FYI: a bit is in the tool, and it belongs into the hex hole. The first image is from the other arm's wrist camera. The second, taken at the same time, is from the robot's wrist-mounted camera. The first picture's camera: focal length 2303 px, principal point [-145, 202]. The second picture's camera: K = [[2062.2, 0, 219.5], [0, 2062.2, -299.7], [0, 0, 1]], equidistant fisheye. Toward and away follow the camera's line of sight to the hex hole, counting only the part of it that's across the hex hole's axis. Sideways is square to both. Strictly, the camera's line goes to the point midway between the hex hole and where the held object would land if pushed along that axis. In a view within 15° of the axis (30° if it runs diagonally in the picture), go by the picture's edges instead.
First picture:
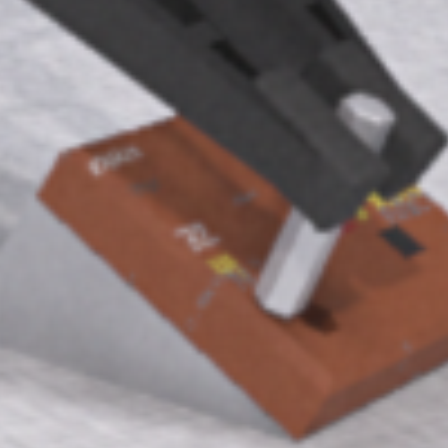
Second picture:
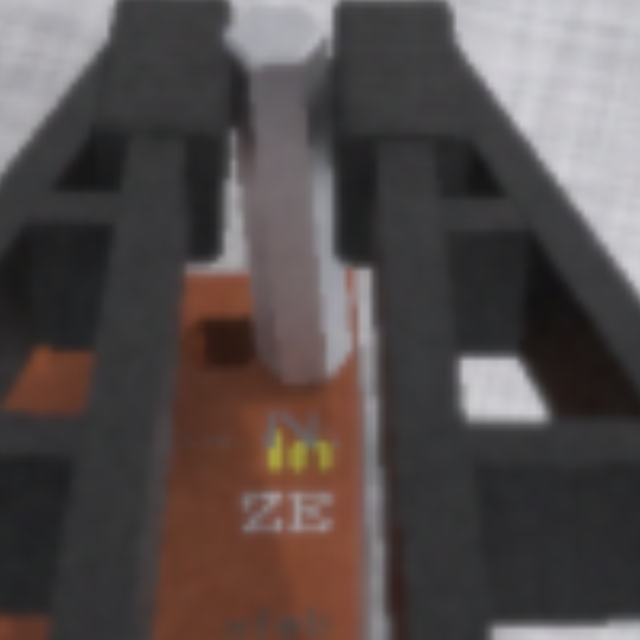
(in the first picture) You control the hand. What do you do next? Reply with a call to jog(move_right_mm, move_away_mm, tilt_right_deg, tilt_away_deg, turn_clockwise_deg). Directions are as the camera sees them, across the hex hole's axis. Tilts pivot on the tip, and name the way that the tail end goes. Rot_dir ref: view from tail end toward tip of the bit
jog(5.4, 5.1, 7, -2, 1)
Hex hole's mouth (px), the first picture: [316, 316]
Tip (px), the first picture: [276, 302]
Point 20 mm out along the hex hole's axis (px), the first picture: [389, 208]
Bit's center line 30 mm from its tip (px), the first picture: [364, 117]
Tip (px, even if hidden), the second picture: [305, 356]
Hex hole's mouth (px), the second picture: [222, 342]
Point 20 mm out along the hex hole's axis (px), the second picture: [199, 130]
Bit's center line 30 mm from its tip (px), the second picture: [275, 50]
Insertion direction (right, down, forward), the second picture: [0.08, 0.92, 0.38]
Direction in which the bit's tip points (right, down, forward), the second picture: [0.09, 0.86, 0.50]
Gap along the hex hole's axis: 1 mm
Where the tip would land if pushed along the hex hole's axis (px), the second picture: [306, 370]
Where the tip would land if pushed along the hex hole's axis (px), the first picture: [272, 310]
